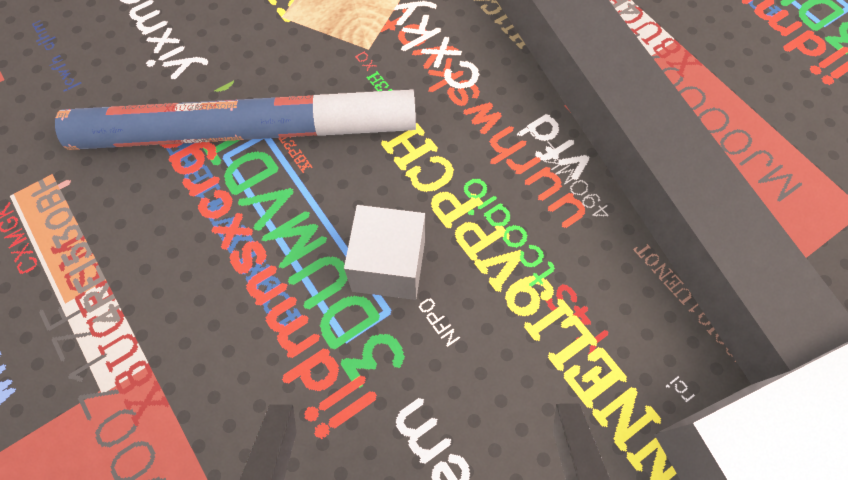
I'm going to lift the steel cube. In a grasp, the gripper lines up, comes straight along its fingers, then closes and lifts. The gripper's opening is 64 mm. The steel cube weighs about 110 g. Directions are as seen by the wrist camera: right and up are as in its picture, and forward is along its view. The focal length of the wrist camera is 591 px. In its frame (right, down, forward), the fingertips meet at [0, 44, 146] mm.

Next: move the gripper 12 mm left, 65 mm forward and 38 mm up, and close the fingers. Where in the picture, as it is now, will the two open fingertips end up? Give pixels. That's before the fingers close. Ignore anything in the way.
[302, 256] and [481, 255]

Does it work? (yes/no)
yes
